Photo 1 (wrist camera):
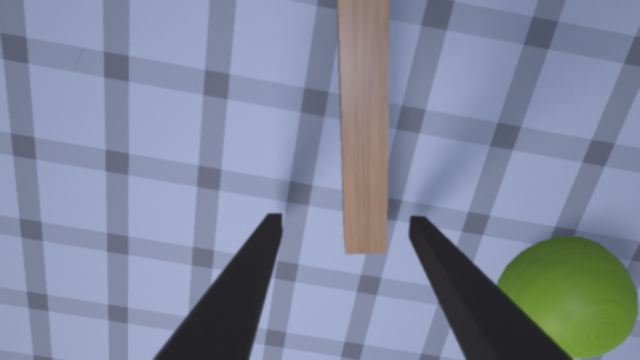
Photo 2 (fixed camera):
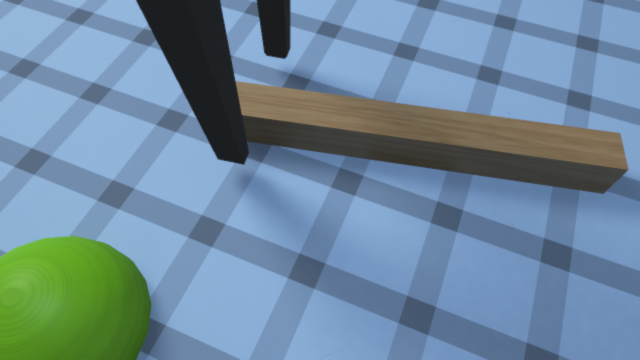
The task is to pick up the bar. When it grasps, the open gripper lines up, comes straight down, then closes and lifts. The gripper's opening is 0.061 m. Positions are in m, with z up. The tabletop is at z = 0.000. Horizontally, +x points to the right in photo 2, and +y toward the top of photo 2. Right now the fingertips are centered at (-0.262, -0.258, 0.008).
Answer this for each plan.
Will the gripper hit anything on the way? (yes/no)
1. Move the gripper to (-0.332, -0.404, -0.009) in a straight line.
yes
